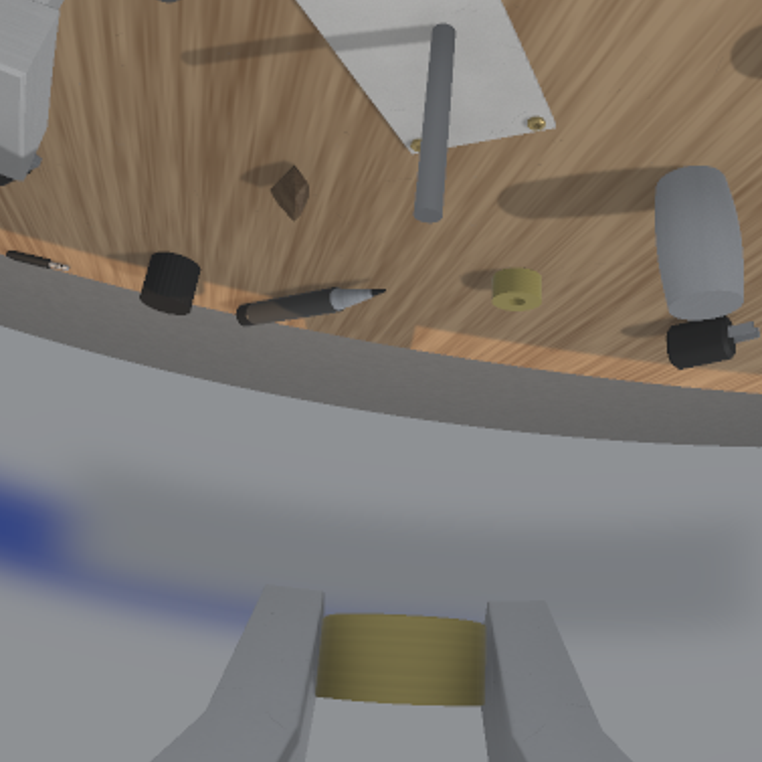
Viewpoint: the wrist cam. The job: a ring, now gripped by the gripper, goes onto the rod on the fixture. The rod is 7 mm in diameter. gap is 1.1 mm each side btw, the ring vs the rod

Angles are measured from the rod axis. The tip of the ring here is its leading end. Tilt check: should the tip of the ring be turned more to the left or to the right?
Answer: right

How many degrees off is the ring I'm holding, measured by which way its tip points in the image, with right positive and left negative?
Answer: -2°

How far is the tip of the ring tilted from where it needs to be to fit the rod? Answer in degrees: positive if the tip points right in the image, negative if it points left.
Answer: -2°

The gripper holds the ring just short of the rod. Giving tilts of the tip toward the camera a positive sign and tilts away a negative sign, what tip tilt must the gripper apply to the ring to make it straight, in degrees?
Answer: +11°

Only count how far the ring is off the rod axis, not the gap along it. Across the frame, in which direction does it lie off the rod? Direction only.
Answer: right

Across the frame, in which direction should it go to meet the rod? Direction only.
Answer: left

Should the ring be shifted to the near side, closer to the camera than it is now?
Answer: No
